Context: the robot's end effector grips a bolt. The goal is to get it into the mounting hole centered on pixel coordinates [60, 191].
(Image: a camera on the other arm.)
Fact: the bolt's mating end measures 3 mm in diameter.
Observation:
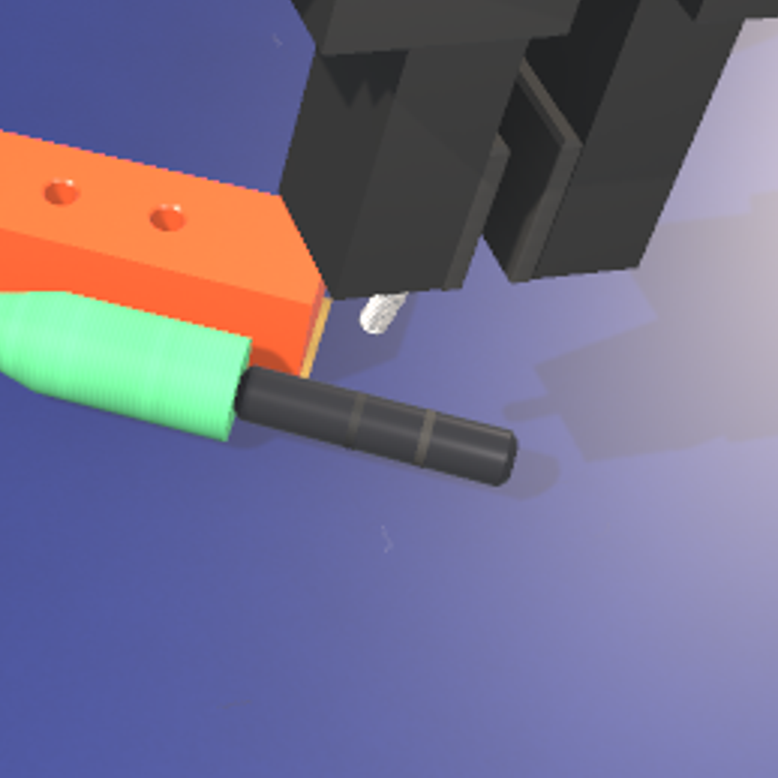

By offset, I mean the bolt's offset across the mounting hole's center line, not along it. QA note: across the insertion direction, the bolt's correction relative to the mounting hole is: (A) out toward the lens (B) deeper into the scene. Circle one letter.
B
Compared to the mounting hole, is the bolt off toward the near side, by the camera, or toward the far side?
Toward the near side, 24.6 mm.
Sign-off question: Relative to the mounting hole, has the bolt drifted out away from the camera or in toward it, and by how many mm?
In toward the camera, 24.6 mm
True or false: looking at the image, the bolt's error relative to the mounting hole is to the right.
True
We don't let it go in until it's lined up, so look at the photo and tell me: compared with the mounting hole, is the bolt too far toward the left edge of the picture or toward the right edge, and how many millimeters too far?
Toward the right edge, 34.9 mm
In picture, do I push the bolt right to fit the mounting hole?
No
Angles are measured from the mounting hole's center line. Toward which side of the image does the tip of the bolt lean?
Left
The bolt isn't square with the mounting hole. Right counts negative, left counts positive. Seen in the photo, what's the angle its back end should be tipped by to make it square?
12°
